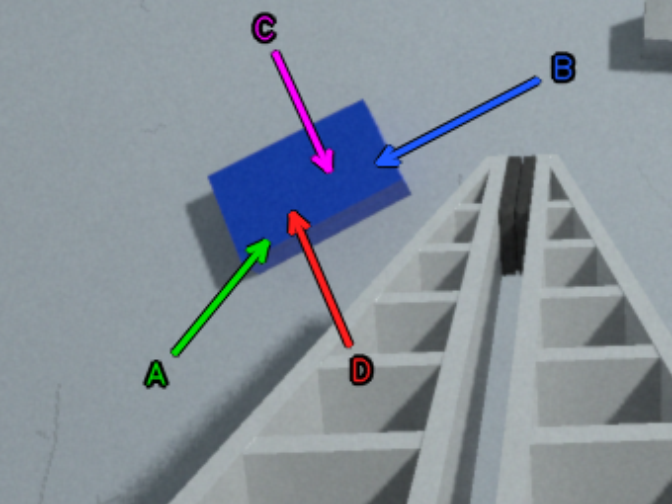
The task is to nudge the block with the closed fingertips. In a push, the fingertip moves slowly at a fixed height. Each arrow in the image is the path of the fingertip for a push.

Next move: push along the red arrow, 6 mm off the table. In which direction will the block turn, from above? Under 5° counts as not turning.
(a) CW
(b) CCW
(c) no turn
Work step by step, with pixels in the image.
The push goes from (349, 344) to (292, 214).
In the image, it goes mostly up.
The center of mass is at (311, 185).
The push's line passes left of the center of mass.
Pushing up, left of the center of mass, turns it clockwise.
Answer: a
